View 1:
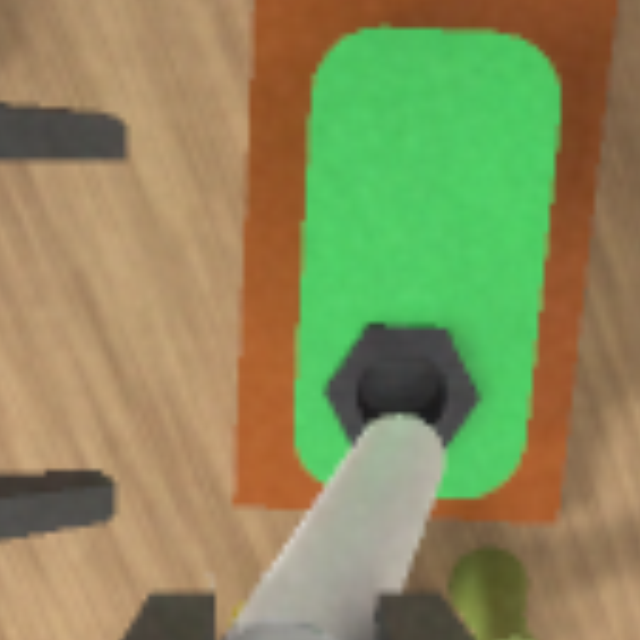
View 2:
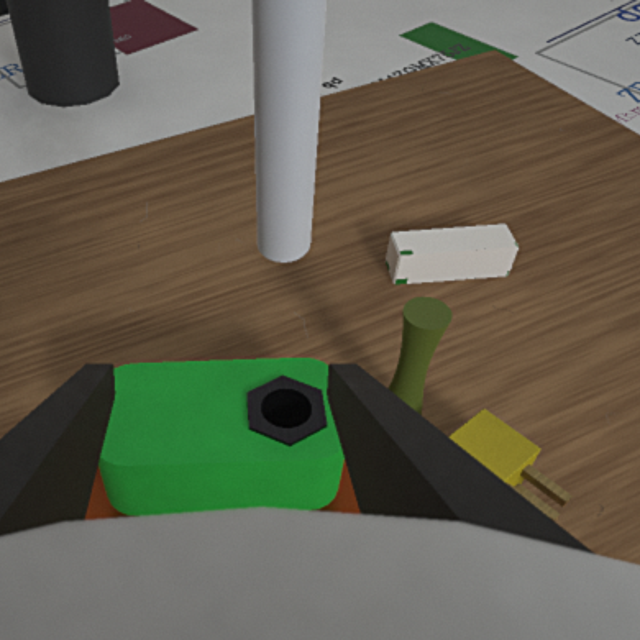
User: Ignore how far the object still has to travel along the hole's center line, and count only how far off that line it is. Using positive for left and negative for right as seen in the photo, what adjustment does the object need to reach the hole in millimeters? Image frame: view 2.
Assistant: -4.1 mm

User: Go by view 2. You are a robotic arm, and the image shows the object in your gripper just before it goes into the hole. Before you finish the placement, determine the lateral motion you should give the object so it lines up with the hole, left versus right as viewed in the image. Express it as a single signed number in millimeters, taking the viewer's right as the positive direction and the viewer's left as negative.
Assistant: +4.1 mm

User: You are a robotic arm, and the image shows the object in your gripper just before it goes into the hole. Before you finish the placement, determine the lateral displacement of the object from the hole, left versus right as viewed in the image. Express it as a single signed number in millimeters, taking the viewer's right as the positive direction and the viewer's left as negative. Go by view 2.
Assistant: -4.1 mm

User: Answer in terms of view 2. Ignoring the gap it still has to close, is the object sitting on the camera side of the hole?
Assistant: Yes

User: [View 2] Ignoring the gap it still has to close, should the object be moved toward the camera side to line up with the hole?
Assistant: No

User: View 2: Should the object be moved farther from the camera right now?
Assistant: Yes

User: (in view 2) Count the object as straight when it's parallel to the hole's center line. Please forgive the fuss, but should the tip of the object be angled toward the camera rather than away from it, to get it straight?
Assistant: Yes

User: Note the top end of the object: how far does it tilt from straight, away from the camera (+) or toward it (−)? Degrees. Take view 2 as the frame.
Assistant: -8°
